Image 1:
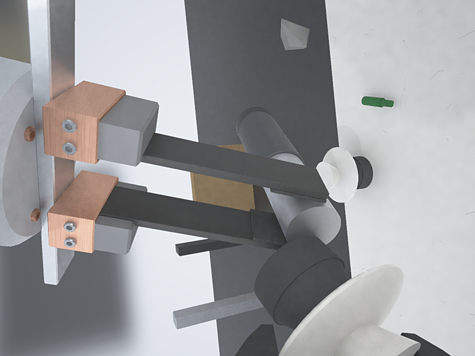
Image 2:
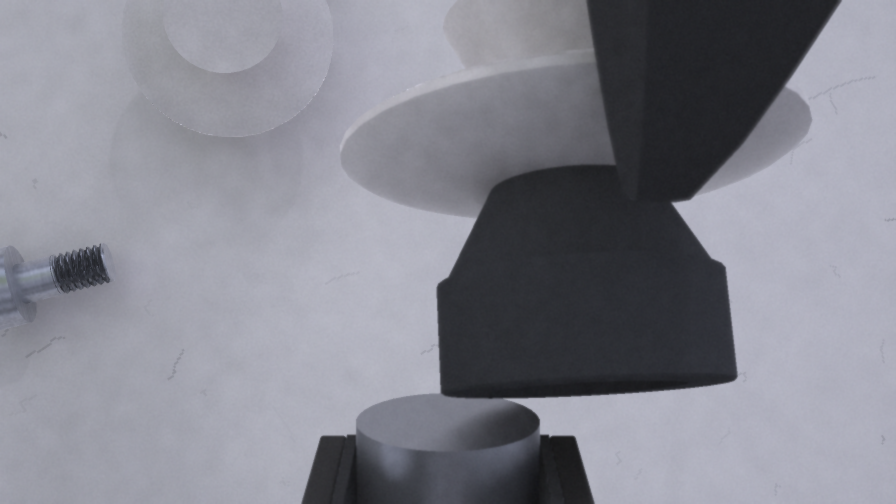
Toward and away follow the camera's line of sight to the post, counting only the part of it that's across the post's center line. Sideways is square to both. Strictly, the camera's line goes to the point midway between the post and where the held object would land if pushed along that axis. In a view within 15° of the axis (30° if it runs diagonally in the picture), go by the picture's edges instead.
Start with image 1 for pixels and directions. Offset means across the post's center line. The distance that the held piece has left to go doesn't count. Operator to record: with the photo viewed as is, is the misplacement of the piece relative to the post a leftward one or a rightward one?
Leftward

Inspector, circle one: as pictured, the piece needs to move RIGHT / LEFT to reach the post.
Right

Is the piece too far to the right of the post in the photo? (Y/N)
N

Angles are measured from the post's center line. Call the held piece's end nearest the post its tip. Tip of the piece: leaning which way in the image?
Left

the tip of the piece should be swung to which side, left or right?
right

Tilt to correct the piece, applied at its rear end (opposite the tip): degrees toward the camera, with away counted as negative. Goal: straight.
11°

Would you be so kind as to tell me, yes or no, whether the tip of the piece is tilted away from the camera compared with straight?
No

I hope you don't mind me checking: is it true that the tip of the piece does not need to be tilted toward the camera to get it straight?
Yes

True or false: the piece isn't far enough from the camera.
False

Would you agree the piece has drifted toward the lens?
No
